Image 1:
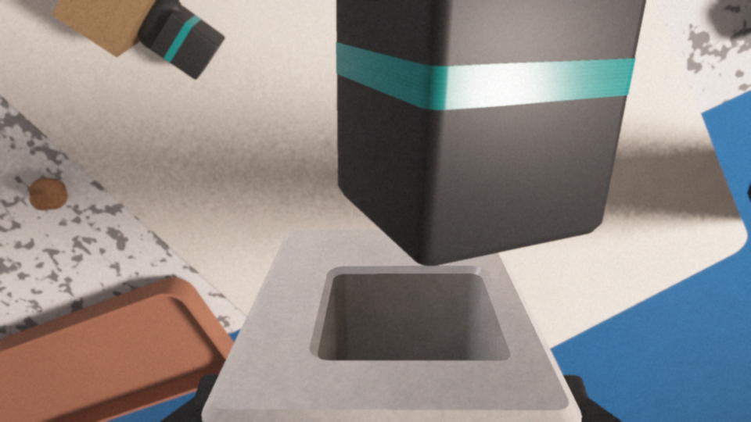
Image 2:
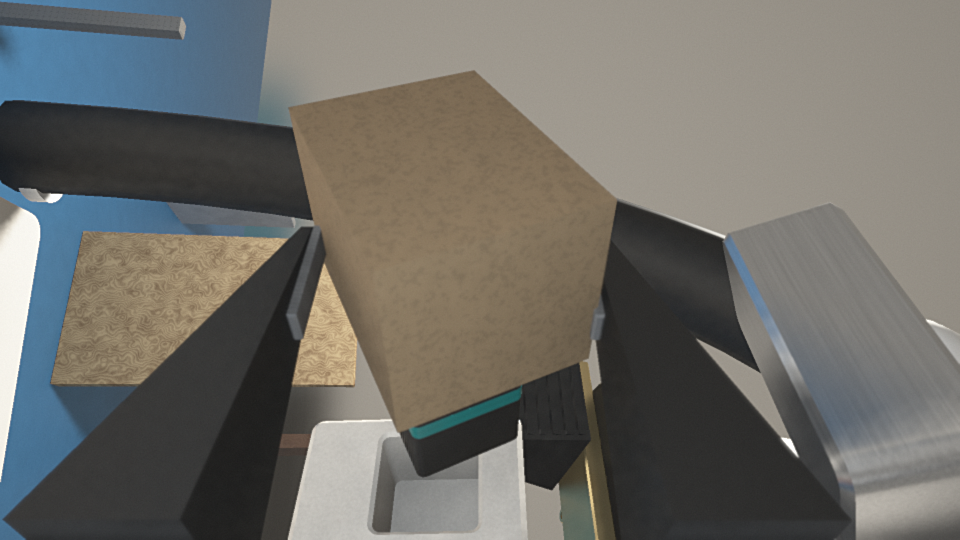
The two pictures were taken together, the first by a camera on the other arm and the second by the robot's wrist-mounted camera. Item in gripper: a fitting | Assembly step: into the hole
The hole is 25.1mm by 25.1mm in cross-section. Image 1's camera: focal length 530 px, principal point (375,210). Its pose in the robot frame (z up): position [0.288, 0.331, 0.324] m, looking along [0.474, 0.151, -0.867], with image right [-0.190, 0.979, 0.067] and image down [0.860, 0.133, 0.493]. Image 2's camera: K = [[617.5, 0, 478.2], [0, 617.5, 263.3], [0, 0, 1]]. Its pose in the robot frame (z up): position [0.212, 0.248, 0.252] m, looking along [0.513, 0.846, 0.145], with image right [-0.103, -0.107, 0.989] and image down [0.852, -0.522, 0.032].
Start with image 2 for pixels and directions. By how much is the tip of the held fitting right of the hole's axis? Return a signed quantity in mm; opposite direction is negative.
7.8
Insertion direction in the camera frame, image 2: [0.05, 0.73, 0.68]
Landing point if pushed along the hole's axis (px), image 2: (455,457)
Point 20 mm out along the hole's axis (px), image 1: (411,176)

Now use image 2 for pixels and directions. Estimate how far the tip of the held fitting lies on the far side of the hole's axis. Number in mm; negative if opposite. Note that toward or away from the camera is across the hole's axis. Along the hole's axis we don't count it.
4.2

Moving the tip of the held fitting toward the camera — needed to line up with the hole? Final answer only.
Yes
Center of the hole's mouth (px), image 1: (410,305)
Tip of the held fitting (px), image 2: (449,418)
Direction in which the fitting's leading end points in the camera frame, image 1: [-0.02, 0.92, 0.38]
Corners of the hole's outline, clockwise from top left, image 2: (382,435), (478,432), (478,528), (370,530)

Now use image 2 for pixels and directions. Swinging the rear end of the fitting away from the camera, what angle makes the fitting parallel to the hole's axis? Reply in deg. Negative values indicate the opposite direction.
-1

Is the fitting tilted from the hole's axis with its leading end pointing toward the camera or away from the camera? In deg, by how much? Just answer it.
Toward, 1 degree

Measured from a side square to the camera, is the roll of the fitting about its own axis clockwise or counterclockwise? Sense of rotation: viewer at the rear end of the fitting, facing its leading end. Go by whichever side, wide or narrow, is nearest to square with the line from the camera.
Counterclockwise
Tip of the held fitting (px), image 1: (459,210)
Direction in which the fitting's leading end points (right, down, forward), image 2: [0.00, 0.75, 0.66]
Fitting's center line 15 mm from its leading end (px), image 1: (469,89)
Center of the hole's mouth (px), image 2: (427,478)
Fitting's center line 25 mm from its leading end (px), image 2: (445,347)
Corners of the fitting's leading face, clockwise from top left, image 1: (340,191), (482,172), (598,231), (422,268)

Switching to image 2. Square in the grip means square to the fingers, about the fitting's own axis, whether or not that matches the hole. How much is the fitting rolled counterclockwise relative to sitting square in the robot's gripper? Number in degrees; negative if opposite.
25
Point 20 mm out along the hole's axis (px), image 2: (417,434)
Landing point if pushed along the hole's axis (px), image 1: (454,330)

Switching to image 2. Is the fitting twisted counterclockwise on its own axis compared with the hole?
Yes

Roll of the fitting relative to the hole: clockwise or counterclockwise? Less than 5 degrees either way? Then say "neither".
Counterclockwise

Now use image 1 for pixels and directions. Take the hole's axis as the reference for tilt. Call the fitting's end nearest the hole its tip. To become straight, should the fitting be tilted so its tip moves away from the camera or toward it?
It should be tilted so its tip moves toward the camera.

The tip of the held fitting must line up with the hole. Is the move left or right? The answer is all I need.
Left

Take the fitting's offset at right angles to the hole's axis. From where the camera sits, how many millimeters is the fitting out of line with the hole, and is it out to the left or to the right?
6.3 mm, to the right
